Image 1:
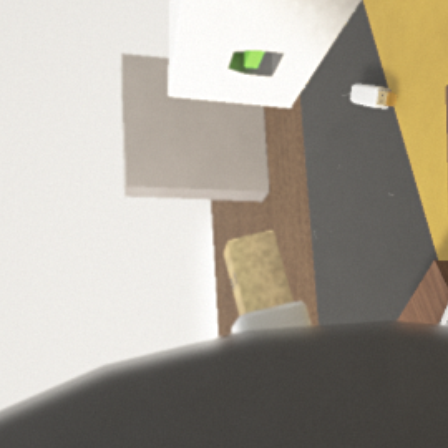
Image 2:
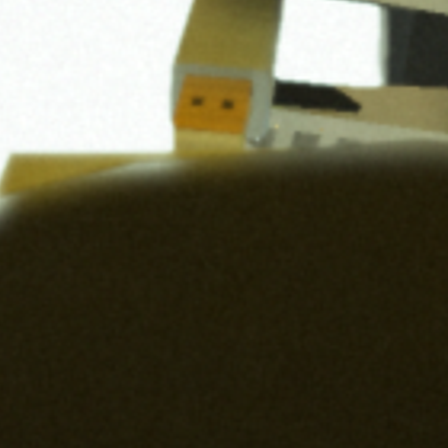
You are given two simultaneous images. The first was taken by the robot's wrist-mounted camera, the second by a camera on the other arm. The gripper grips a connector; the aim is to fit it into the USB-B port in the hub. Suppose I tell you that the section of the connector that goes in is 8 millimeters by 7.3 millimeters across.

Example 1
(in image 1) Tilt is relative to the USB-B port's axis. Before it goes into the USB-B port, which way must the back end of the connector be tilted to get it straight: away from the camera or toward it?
The back end must be tilted 6° away from the camera.
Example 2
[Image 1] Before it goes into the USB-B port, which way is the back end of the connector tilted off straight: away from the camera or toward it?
The back end is tilted 6° toward the camera.
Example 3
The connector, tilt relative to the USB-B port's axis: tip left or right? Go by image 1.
left
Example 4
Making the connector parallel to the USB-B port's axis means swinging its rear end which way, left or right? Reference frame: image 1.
left
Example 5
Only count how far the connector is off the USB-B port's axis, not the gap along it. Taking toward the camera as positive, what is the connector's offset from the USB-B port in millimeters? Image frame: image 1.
0.9 mm
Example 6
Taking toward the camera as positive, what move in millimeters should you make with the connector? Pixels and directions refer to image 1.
-0.9 mm
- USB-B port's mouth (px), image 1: (254, 63)
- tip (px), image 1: (247, 242)
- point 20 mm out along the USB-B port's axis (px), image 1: (253, 184)
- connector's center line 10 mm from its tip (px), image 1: (263, 302)
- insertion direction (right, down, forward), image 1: [0.00, -1.00, 0.04]
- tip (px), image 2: (205, 157)
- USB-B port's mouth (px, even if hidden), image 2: (207, 265)
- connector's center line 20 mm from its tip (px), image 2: (225, 69)
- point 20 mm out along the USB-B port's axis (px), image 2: (201, 179)
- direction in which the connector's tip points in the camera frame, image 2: [-0.15, 0.54, -0.83]
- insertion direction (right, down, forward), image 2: [0.00, 0.33, -0.94]
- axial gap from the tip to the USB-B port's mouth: 29.7 mm
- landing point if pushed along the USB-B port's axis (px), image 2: (215, 278)
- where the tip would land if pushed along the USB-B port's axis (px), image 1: (248, 60)
